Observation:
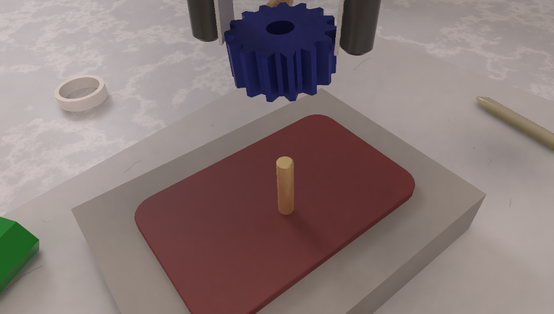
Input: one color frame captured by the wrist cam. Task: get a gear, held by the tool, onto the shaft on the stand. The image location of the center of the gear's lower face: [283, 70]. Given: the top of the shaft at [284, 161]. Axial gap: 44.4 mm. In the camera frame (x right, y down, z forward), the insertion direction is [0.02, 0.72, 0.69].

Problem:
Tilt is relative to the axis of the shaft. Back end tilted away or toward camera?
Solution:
toward

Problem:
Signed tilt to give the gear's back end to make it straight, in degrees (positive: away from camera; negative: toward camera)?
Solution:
+2.3°

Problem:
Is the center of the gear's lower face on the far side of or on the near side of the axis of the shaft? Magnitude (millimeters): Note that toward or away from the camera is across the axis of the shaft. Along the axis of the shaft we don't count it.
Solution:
near side, 1 mm

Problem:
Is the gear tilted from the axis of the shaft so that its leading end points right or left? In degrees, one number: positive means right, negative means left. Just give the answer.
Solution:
3.1

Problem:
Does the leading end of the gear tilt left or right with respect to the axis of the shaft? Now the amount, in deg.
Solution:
right, 3.1 degrees

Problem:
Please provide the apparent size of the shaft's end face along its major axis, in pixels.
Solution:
14 px

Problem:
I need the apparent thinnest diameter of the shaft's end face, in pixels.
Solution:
10 px

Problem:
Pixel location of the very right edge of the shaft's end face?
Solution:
[291, 161]

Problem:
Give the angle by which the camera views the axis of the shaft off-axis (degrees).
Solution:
45.8 degrees

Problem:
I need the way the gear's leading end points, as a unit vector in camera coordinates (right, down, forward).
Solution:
[0.08, 0.69, 0.72]

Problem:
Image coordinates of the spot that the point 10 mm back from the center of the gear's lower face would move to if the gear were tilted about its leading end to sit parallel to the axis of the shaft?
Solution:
[283, 43]

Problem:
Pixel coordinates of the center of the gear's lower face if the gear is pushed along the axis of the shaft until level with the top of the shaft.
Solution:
[285, 162]

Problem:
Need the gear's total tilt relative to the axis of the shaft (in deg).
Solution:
3.9 degrees
